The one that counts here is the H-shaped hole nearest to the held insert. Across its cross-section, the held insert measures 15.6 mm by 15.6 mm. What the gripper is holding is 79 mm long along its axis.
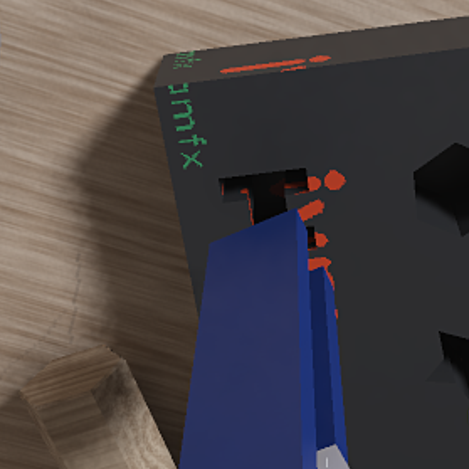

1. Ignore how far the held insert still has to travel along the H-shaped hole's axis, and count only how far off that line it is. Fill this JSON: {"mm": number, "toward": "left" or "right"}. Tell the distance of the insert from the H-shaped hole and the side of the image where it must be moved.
{"mm": 0.8, "toward": "left"}
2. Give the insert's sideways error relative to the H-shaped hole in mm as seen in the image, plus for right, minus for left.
+0.8 mm
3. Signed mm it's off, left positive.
-0.8 mm
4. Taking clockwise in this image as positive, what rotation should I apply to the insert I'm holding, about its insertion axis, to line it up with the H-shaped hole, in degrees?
+16.1°
